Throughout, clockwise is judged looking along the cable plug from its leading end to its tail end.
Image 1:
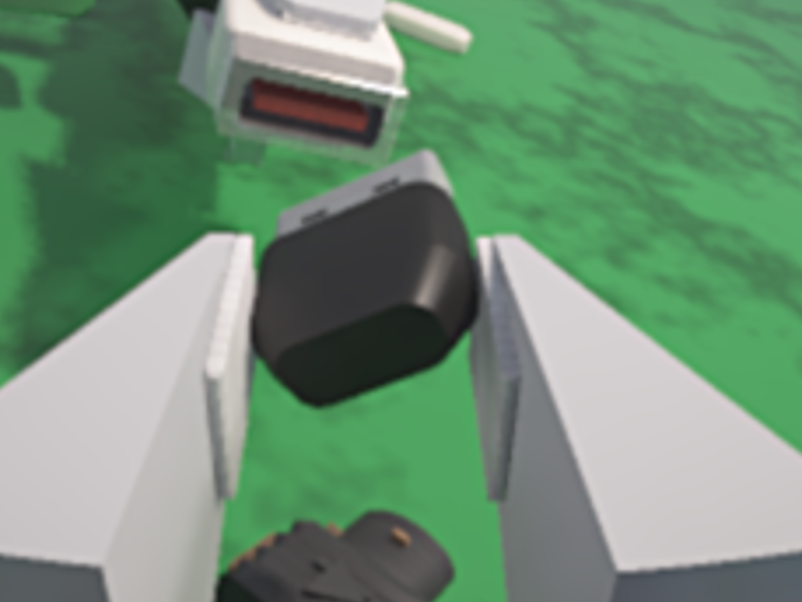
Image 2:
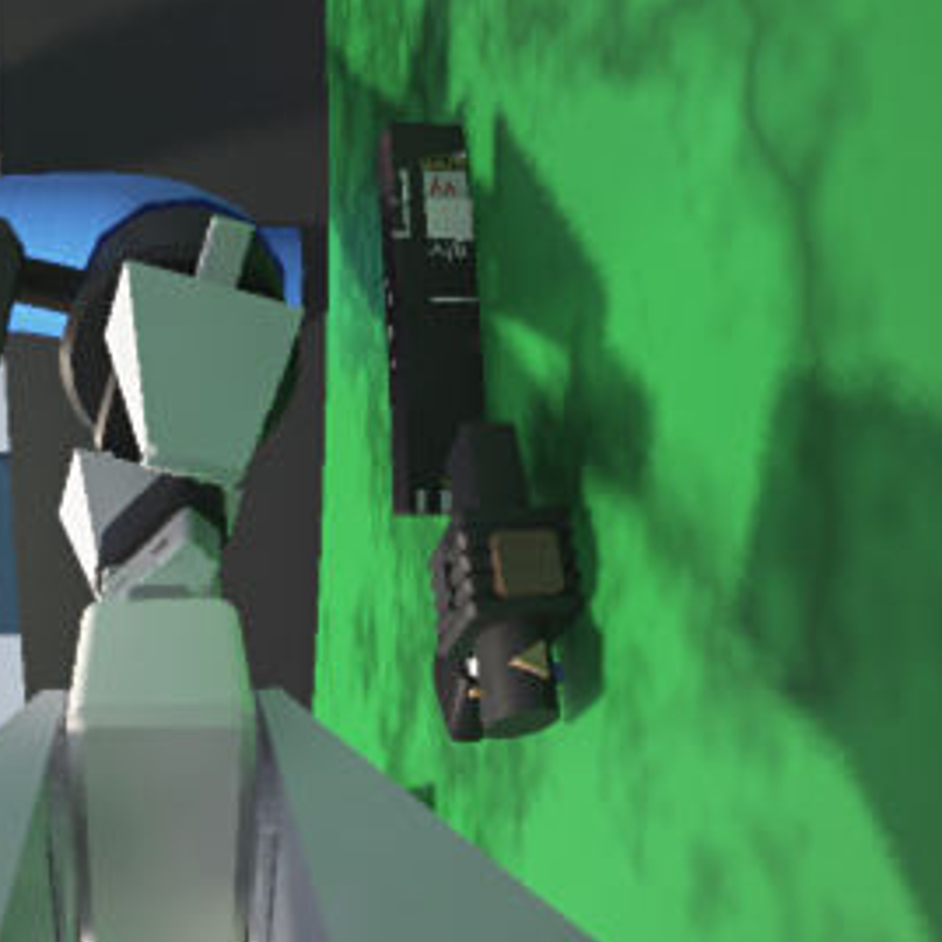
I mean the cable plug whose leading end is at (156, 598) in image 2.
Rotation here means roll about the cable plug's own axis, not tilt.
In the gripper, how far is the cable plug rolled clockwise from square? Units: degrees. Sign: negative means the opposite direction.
27
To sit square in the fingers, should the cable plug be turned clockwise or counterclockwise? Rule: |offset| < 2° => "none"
counterclockwise
